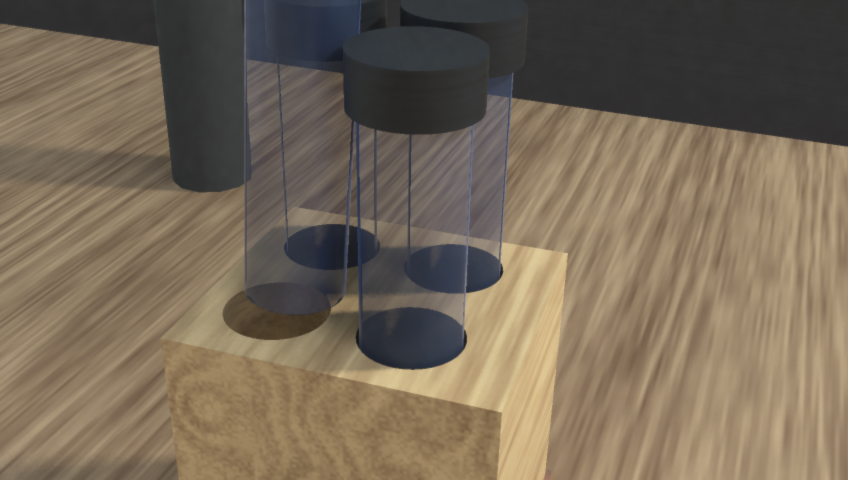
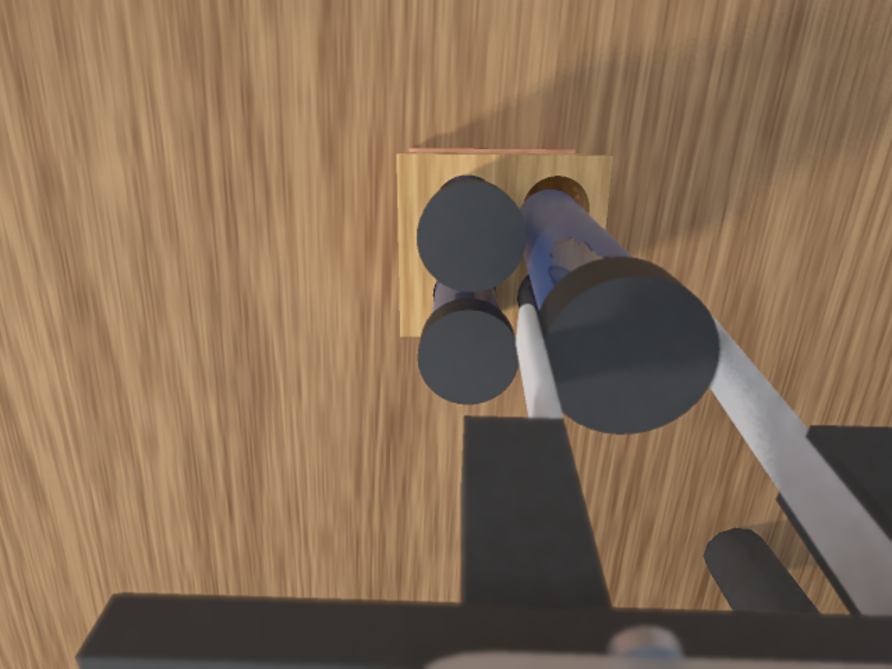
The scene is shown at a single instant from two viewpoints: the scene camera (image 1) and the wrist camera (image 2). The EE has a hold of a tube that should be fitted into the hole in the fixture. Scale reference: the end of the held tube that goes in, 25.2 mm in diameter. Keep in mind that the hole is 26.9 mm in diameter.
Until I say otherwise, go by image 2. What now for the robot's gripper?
Swing the tube's back end 3° to the right and 3° toward the top of the picture, pivoting on its tip. Shift the tube 3.3 mm to the right and 3.9 mm toward the top of the picture. Then slide it straight in.
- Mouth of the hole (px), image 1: (277, 309)
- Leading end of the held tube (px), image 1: (295, 292)
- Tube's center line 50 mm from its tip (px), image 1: (300, 101)
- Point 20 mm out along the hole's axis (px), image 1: (272, 239)
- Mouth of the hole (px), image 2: (555, 210)
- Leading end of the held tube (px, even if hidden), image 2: (548, 221)
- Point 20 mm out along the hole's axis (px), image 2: (565, 217)
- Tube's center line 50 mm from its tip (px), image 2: (565, 251)
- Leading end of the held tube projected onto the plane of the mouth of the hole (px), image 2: (546, 220)
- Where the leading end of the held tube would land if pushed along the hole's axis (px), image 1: (295, 304)
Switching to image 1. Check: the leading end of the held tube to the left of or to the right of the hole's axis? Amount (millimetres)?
Right, 4.7 mm
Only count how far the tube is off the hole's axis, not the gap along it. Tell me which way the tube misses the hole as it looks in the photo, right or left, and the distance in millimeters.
Right, 4.7 millimeters
